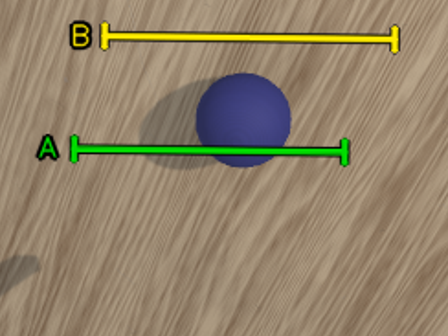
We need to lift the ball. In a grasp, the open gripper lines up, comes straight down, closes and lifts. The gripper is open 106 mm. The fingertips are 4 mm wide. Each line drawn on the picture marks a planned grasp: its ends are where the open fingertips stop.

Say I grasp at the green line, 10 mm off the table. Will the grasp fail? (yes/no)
yes
